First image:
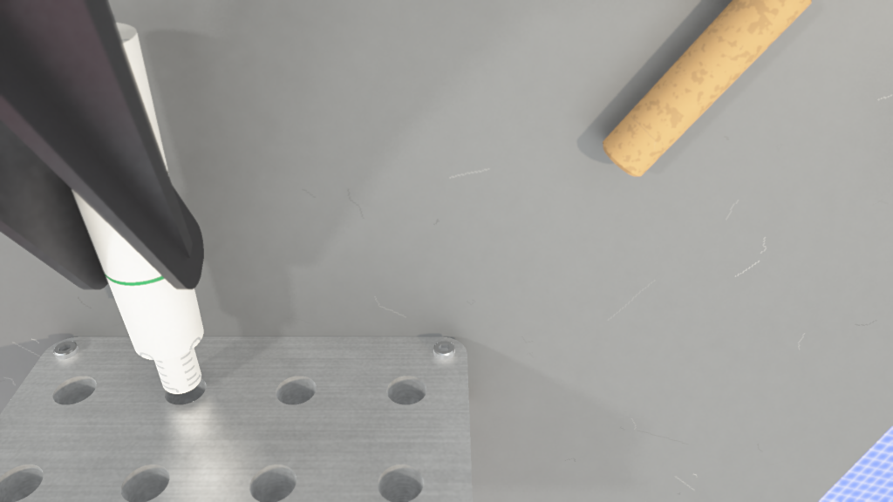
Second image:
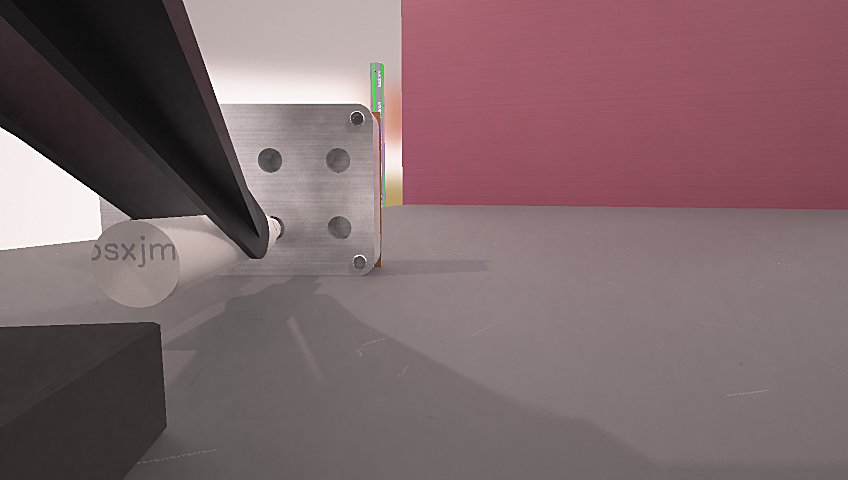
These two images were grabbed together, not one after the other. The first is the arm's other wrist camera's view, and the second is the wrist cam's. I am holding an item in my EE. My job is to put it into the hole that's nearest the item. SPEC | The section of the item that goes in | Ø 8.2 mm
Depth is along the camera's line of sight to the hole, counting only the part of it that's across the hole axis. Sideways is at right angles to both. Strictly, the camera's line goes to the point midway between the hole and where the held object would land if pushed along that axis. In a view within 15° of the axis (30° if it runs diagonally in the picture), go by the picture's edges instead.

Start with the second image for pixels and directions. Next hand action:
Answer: It's lined up and straight, so slide it straight in.
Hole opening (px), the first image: (185, 390)
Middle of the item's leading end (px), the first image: (182, 380)
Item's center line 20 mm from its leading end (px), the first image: (161, 311)
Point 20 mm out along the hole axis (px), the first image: (164, 321)
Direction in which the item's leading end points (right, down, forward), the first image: [0.00, 0.82, 0.57]
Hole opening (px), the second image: (272, 228)
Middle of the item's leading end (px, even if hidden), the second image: (269, 228)
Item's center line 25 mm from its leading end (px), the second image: (241, 236)
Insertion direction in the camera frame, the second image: [0.00, -0.11, 0.99]
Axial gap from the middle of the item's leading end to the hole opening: 2.9 mm
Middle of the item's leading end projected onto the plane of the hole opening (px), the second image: (272, 228)
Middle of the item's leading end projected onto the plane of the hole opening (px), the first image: (185, 390)
